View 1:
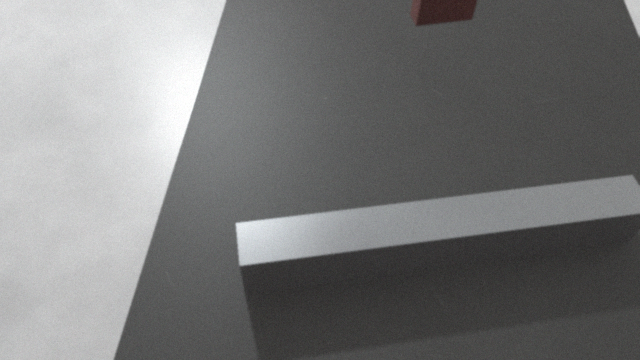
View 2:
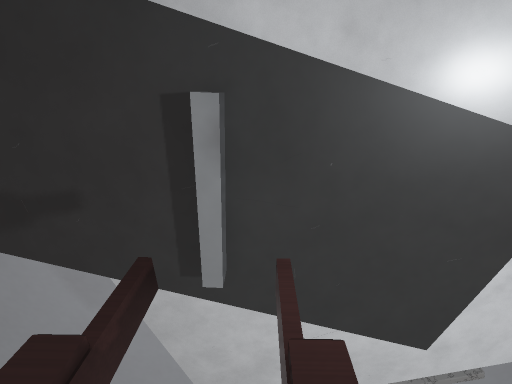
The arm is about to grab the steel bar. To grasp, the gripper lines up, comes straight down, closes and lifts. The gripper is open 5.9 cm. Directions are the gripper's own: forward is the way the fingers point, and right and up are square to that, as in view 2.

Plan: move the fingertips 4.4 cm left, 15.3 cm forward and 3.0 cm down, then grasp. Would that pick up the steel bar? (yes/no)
yes

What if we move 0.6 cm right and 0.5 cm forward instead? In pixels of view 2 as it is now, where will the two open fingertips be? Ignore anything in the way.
(172, 266) and (287, 267)

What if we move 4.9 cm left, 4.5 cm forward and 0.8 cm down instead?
(113, 233) and (199, 234)

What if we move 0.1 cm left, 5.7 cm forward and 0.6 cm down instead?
(188, 223) and (269, 223)

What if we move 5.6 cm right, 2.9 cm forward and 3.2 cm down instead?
(267, 279) and (358, 280)
